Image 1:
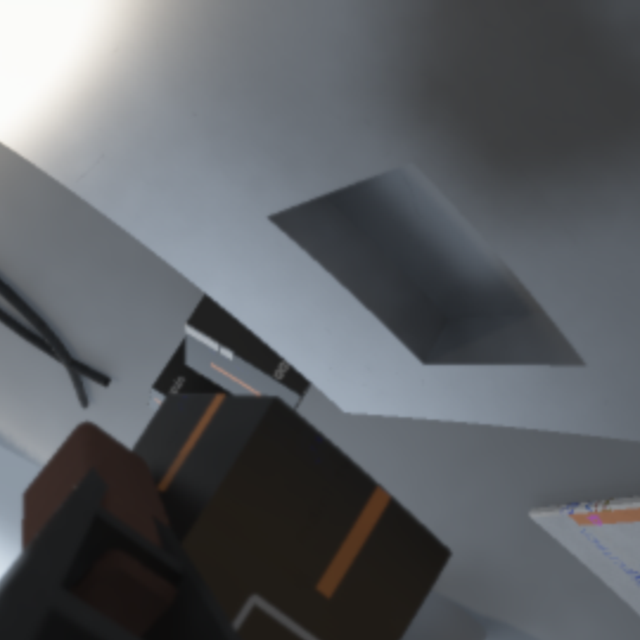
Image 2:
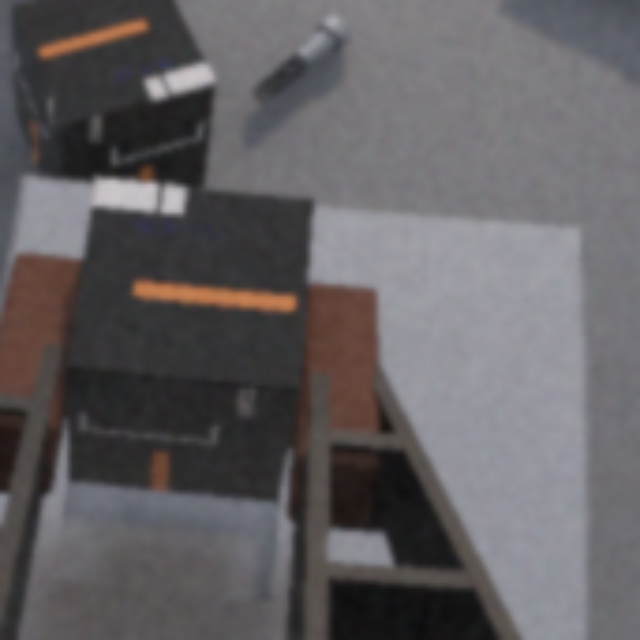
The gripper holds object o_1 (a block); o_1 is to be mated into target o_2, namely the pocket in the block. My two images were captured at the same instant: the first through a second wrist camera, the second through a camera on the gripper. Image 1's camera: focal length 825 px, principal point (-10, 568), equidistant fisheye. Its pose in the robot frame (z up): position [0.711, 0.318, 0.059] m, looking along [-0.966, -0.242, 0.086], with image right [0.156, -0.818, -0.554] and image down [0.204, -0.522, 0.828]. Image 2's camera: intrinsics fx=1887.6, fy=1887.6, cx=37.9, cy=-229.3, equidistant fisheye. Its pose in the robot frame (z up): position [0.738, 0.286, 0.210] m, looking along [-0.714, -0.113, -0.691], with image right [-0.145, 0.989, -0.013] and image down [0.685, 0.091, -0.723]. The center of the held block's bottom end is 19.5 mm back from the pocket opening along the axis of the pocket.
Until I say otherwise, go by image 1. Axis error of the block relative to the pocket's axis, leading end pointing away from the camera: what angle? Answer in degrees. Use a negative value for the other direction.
-0.4
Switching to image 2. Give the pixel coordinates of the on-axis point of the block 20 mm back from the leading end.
(192, 301)
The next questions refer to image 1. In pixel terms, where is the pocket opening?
(420, 281)
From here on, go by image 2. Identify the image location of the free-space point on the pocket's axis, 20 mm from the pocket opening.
(183, 411)
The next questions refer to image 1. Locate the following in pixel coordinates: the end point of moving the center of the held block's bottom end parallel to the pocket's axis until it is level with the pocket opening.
(412, 283)
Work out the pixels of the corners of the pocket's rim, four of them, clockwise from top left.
(265, 217), (412, 162), (587, 366), (423, 364)
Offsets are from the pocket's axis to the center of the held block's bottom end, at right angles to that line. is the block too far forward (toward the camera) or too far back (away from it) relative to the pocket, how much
too far back, 1.1 mm
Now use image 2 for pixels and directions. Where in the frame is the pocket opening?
(173, 494)
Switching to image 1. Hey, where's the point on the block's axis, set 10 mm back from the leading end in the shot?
(240, 566)
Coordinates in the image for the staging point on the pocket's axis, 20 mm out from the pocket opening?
(309, 471)
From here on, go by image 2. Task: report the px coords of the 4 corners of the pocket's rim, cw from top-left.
(81, 391), (288, 412), (271, 602), (52, 579)
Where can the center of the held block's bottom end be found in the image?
(183, 402)
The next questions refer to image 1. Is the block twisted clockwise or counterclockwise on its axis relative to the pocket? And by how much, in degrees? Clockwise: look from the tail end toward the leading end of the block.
0.0 degrees
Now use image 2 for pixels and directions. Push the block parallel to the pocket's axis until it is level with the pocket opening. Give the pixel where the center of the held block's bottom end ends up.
(174, 484)
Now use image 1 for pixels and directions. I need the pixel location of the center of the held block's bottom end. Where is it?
(304, 464)
